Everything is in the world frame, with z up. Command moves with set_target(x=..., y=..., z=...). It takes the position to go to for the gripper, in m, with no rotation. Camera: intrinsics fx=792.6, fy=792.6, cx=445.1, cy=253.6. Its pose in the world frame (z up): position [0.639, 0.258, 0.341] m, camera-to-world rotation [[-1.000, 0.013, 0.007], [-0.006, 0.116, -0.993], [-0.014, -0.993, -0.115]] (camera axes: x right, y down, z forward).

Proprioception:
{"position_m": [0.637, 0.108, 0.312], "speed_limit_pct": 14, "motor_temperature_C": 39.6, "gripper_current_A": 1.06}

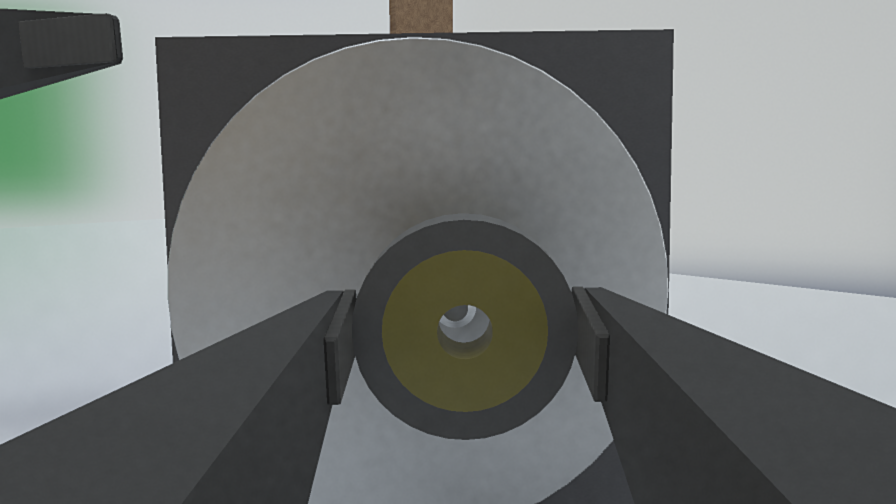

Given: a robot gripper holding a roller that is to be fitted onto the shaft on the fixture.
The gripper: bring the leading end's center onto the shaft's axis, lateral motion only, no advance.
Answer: set_target(x=0.639, y=0.108, z=0.313)

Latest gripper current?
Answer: 1.06 A
